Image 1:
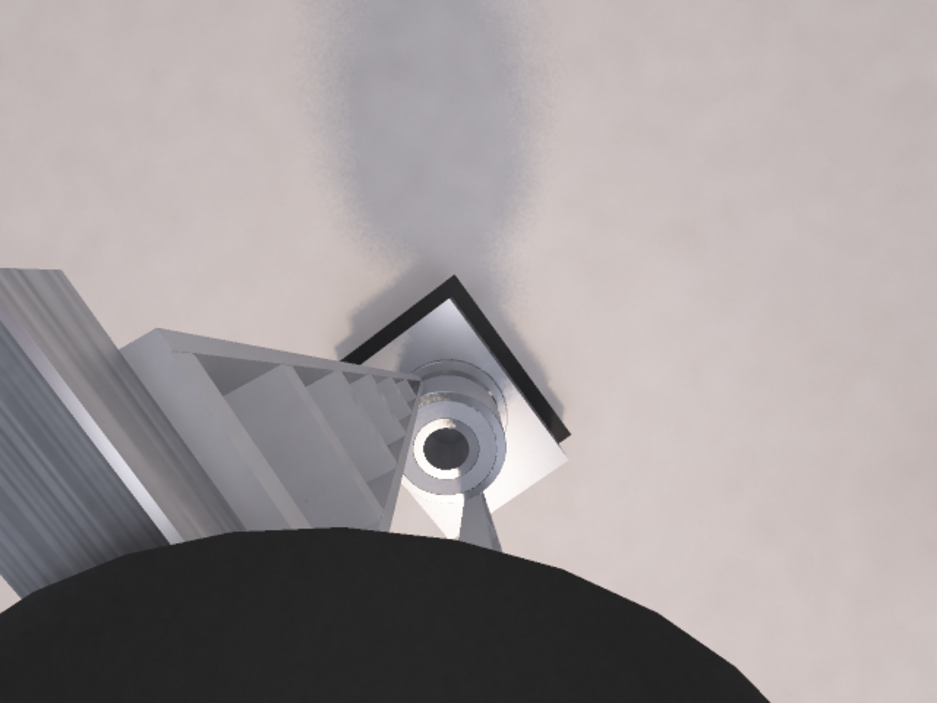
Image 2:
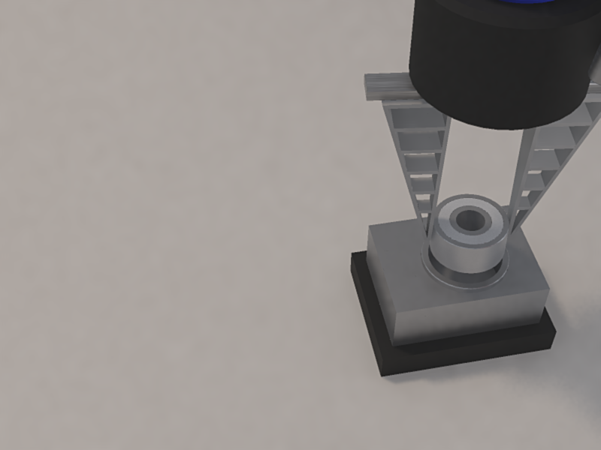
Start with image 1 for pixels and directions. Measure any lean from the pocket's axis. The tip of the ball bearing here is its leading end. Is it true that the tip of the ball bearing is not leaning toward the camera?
No
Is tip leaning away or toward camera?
toward
